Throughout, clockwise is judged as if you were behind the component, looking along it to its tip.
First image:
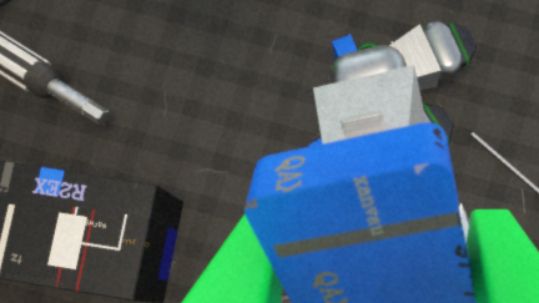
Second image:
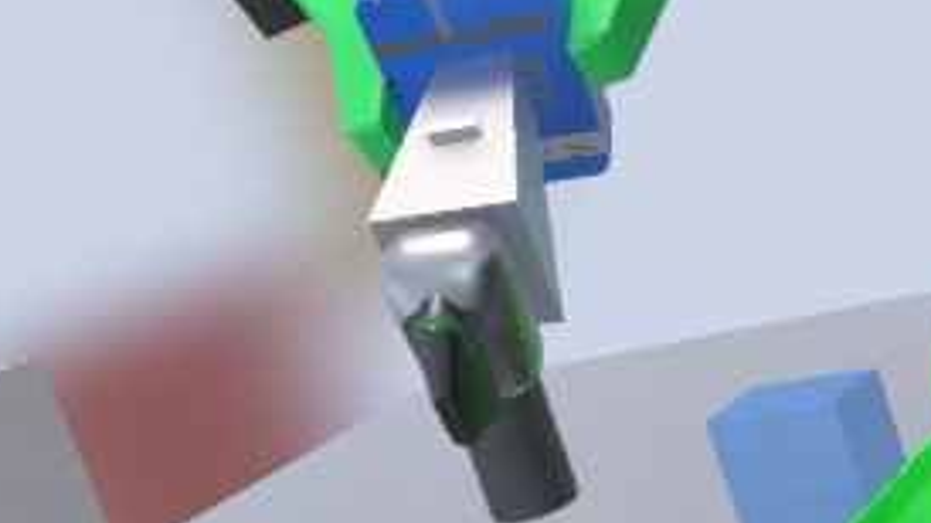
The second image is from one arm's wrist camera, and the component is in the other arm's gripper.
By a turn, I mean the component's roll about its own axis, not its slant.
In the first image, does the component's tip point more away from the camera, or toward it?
Away

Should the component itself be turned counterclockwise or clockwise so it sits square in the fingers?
Clockwise

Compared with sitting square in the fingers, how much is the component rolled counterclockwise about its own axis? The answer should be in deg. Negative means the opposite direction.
+13.7
